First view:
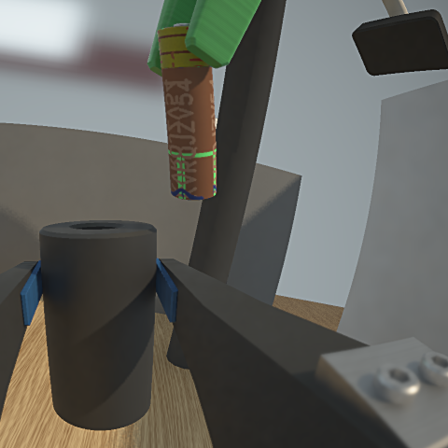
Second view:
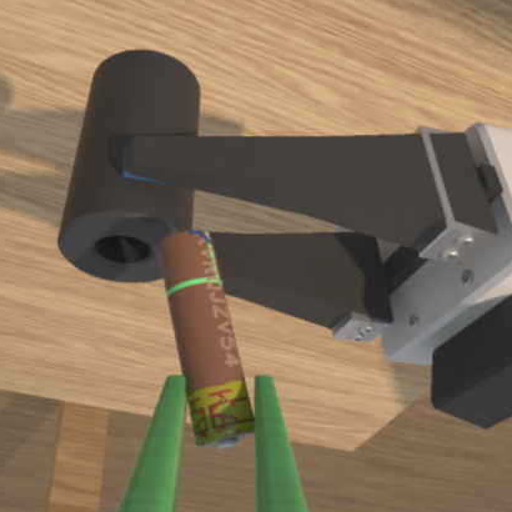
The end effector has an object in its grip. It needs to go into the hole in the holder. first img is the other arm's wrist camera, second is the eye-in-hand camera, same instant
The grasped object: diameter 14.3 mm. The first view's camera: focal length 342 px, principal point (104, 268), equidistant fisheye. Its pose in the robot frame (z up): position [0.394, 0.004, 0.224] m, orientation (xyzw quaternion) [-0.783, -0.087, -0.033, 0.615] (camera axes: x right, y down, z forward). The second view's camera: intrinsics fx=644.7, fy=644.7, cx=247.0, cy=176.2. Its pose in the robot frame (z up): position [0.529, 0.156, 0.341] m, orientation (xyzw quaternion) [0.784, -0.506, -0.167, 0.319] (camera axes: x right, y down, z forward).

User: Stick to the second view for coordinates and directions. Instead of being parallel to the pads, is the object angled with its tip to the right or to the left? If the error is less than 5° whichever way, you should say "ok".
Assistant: Left
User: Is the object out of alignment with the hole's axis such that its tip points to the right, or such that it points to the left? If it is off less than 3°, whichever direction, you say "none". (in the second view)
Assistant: Left
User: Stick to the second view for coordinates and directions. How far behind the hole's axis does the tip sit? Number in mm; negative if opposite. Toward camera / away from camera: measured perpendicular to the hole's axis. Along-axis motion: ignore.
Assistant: -28
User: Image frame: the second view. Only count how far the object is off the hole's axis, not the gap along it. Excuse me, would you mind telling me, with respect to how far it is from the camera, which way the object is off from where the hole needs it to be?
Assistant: Too near the camera
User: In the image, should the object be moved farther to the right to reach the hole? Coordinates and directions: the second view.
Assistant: No
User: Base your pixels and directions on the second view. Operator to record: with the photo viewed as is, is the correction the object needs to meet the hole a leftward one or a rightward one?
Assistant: Leftward
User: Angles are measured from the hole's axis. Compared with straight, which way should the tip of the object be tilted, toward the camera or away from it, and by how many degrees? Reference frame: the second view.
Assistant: Away from the camera, 10°
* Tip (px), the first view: (193, 192)
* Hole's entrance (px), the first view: (96, 225)
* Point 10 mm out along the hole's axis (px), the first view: (96, 196)
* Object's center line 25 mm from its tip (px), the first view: (190, 112)
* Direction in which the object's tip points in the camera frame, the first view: [0.12, 0.84, 0.52]
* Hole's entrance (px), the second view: (122, 252)
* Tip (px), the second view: (183, 240)
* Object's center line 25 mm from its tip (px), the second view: (204, 333)
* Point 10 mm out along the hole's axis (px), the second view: (118, 282)
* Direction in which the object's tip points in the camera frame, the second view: [-0.24, -0.87, 0.43]
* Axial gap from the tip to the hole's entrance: 12 mm
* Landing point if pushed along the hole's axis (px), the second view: (186, 205)
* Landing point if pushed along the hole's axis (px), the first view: (192, 229)
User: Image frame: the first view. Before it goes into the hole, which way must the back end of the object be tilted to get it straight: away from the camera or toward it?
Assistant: The back end must be tilted 18° away from the camera.
